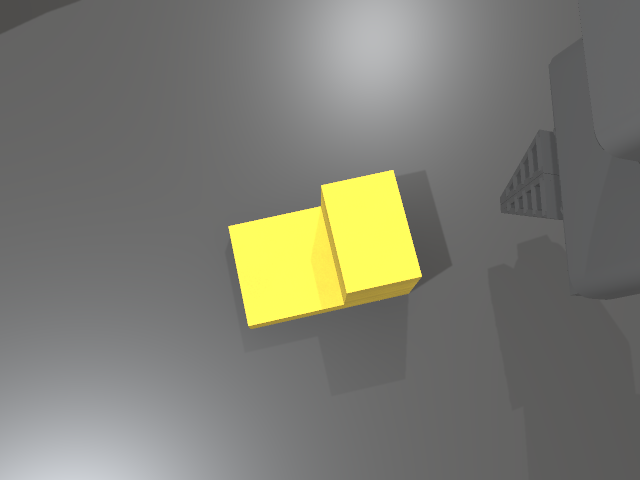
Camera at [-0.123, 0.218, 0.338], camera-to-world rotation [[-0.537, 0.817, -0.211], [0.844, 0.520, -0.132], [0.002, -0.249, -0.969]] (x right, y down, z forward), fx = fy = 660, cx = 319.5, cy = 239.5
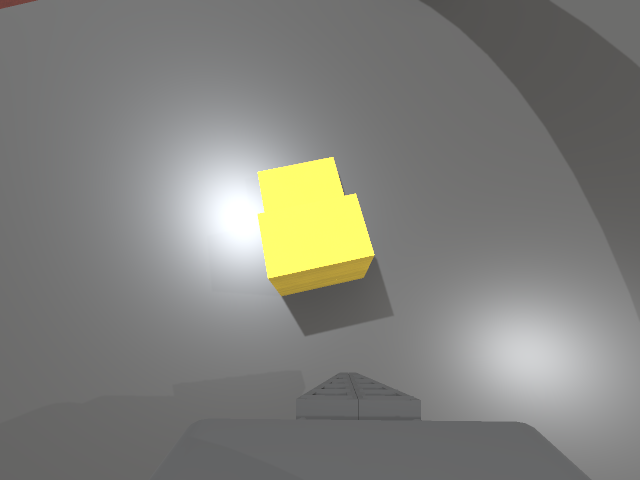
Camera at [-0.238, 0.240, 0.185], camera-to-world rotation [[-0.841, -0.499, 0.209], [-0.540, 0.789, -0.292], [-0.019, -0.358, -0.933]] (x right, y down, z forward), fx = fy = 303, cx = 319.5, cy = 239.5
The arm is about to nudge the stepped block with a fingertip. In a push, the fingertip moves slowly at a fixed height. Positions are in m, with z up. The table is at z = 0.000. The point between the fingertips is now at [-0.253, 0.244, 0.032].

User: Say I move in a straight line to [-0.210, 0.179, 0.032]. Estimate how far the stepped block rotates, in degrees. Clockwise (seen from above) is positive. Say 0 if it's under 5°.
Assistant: -18

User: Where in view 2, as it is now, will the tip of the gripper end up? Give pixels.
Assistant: [343, 226]

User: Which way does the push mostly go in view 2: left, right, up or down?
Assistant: up
